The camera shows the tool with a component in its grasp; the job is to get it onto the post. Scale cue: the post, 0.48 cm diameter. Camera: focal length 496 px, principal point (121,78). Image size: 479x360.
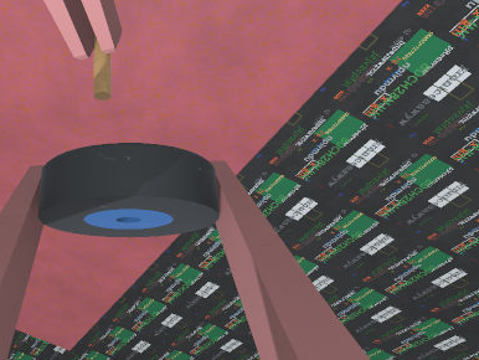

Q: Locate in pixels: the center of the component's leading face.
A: (128,172)
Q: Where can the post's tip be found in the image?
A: (102,95)
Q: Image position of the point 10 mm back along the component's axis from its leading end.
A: (128,215)
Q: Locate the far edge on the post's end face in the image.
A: (102,100)
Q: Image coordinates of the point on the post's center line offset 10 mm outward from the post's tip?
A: (102,129)
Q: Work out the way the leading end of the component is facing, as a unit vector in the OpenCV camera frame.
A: [0.00, -0.88, 0.48]
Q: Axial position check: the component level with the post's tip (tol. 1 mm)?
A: no
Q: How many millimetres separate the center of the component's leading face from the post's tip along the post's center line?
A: 24.3 mm
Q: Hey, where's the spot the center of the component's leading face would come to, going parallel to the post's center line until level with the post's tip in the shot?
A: (125,83)
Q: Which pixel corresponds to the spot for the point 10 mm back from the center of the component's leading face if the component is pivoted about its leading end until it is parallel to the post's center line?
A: (129,214)
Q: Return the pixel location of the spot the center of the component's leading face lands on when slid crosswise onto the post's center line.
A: (102,182)
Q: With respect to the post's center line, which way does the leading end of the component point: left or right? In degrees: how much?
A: right, 1 degree
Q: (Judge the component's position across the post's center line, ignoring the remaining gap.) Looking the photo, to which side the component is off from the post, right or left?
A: Right
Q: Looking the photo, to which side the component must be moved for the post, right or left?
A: Left
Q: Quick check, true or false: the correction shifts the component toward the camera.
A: False
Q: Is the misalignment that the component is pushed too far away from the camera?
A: No
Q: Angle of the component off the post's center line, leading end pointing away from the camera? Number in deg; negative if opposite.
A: -2
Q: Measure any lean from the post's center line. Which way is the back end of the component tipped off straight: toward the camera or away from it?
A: The back end is tipped away from the camera.
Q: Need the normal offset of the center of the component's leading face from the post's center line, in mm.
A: 9.3 mm
